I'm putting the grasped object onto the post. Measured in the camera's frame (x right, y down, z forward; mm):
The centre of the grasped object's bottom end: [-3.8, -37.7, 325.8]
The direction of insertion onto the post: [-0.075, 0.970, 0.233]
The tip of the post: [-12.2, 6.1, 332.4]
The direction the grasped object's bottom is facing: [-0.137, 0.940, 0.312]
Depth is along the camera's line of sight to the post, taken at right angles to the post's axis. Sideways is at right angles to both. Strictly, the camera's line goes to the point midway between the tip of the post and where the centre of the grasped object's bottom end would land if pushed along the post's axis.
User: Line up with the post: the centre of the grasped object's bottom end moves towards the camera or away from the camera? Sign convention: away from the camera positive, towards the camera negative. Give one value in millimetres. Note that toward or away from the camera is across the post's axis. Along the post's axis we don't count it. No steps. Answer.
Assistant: -3.8
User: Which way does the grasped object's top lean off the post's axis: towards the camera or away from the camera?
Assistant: Towards
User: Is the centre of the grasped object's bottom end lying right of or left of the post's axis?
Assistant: Right
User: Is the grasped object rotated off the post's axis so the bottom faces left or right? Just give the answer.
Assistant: Left
